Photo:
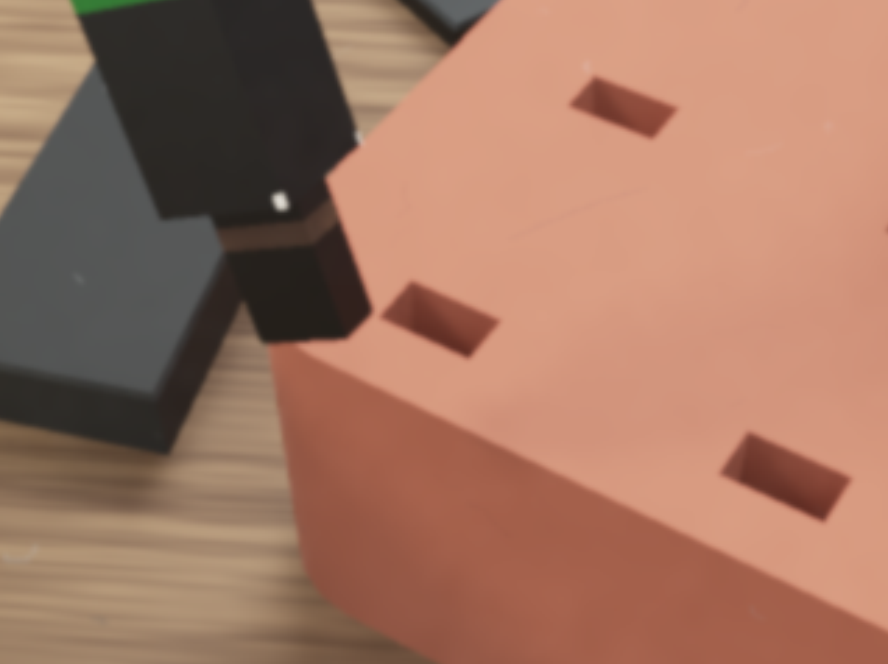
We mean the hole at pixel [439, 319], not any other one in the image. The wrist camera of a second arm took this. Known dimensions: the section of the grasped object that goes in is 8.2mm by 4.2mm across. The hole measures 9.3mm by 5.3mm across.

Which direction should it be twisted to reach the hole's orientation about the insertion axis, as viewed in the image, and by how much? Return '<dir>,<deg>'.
clockwise,8.2
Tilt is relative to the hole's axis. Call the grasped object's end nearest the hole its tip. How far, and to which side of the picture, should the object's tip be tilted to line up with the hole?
14.0° to the left
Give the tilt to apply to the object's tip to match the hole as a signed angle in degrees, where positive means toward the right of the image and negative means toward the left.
-14.0°
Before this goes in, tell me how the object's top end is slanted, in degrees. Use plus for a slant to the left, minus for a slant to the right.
+14.0°
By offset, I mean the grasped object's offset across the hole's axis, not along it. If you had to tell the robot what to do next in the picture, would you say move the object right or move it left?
I'd say move it right.
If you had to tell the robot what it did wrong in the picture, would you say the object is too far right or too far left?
I'd say it's too far left.
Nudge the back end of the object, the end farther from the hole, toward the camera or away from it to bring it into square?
Toward the camera
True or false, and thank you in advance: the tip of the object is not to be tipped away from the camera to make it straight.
False
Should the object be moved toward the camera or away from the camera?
away from the camera
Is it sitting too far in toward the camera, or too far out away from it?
Too far in toward the camera
